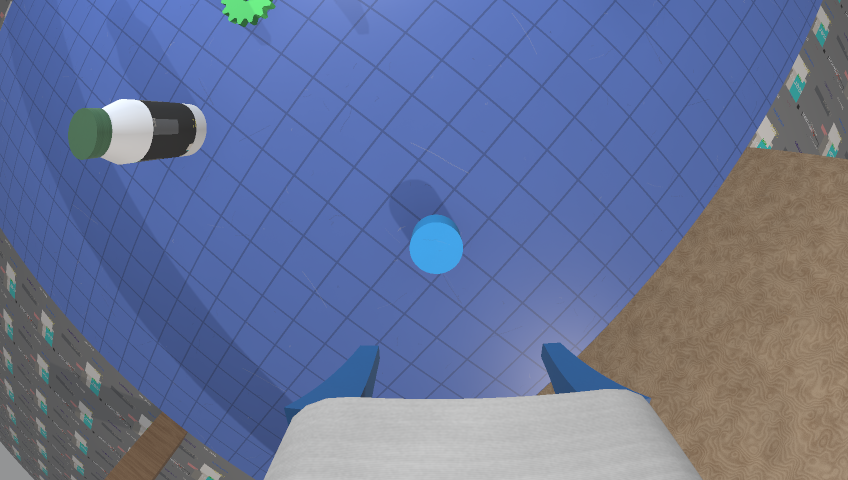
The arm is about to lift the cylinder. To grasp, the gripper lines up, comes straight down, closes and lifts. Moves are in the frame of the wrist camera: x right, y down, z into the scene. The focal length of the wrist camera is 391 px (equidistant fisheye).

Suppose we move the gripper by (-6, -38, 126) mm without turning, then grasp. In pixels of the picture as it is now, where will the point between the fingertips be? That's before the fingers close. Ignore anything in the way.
(435, 243)

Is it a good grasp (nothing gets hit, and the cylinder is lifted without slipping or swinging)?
Yes

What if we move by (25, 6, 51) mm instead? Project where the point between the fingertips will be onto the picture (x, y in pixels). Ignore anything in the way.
(501, 333)

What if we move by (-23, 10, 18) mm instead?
(400, 363)

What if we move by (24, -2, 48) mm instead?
(501, 320)

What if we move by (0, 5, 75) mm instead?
(448, 322)

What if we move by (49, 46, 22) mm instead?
(558, 427)

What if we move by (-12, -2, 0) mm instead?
(429, 347)
